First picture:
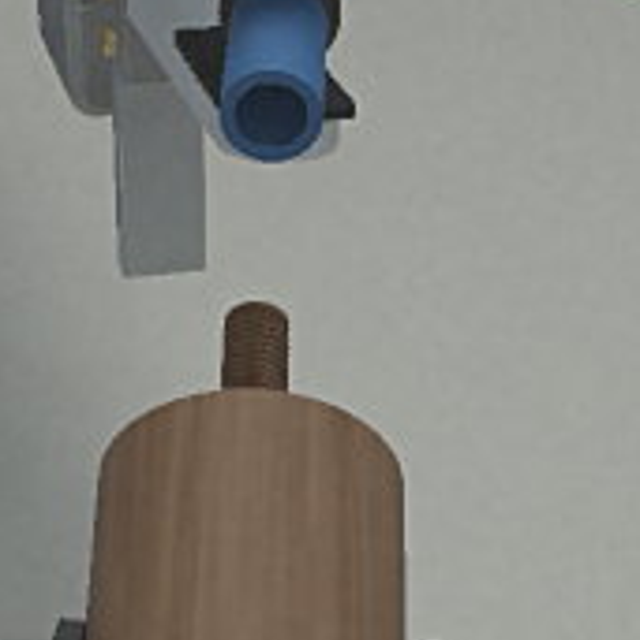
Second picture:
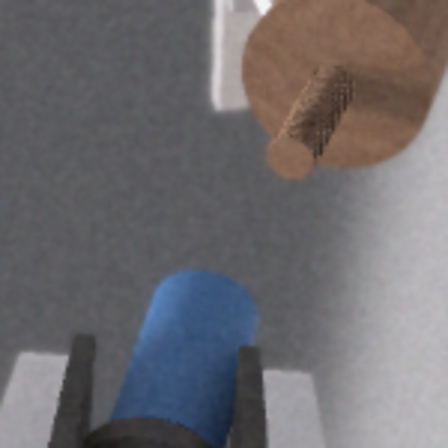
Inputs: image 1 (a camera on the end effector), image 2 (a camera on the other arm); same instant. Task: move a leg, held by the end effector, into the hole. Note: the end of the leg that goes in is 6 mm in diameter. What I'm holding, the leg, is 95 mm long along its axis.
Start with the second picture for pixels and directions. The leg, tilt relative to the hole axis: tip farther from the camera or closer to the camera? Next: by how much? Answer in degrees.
0 degrees
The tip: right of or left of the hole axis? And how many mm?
4 mm right
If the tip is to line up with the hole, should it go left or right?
left
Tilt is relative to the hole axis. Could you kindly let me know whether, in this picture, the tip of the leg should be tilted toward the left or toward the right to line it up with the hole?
The tip should be tilted toward the right.
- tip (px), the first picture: [256, 321]
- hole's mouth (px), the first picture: [270, 116]
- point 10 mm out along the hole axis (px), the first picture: [266, 169]
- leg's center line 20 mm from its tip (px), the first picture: [250, 496]
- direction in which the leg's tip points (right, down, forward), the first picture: [0.01, -0.75, 0.66]
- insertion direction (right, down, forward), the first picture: [0.04, -0.64, 0.76]
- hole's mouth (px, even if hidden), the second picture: [205, 312]
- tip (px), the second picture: [289, 158]
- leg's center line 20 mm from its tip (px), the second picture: [335, 81]
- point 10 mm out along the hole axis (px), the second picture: [224, 251]
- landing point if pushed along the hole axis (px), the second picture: [246, 319]
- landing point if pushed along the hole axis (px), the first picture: [270, 152]
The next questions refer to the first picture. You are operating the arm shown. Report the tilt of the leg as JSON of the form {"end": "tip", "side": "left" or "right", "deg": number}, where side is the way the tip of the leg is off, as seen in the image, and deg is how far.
{"end": "tip", "side": "left", "deg": 2}
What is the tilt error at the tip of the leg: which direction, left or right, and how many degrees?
Left, 2°
